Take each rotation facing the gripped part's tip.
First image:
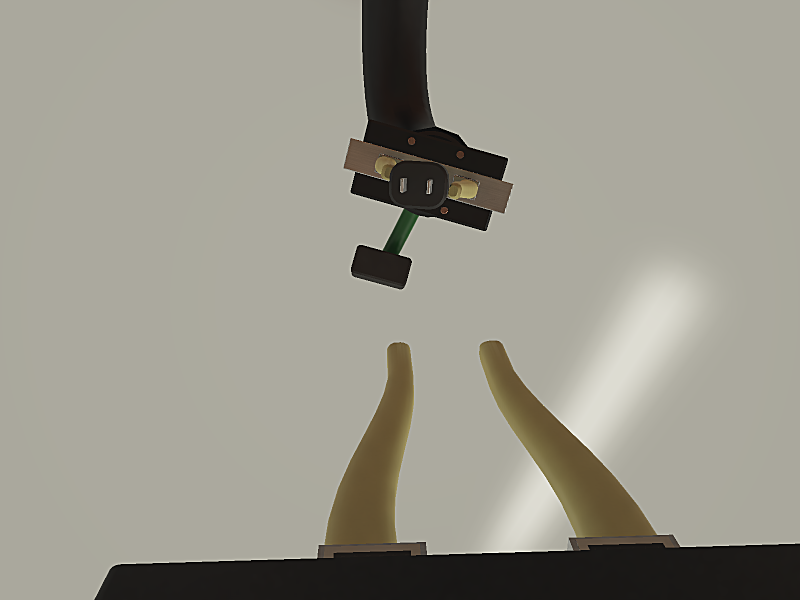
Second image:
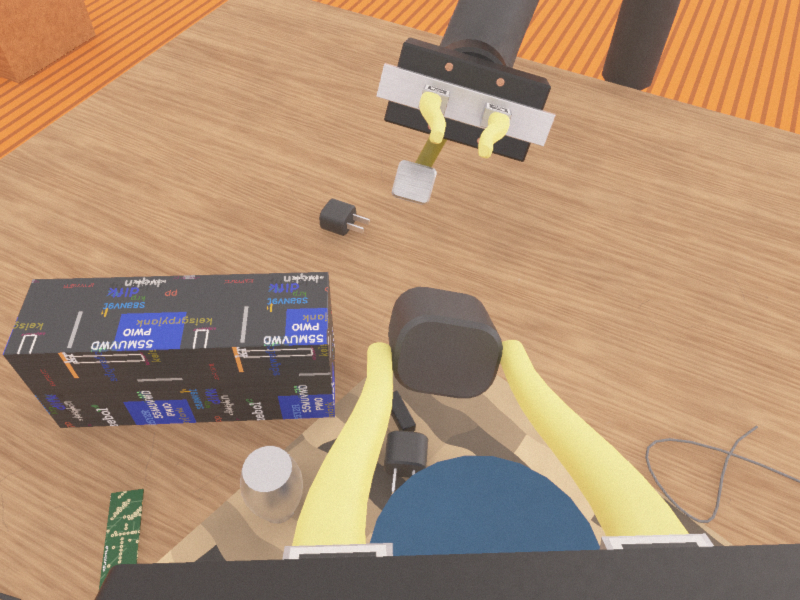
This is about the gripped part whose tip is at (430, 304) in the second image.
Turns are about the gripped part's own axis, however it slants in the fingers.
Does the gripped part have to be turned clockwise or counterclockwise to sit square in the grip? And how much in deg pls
clockwise, 12°
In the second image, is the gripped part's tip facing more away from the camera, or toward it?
away
